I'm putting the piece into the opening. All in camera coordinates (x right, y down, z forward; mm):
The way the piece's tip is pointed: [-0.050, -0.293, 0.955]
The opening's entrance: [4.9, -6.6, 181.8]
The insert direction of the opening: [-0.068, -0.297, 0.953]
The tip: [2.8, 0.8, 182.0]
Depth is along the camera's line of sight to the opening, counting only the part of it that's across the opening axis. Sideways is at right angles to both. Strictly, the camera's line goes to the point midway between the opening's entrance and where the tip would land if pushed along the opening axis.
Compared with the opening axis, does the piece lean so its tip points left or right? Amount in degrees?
Right, 1°

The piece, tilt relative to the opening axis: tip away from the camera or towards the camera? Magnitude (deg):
Away, 1°

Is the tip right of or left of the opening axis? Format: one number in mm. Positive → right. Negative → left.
-4

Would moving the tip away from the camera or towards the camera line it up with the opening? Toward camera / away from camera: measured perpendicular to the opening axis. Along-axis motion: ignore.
Towards
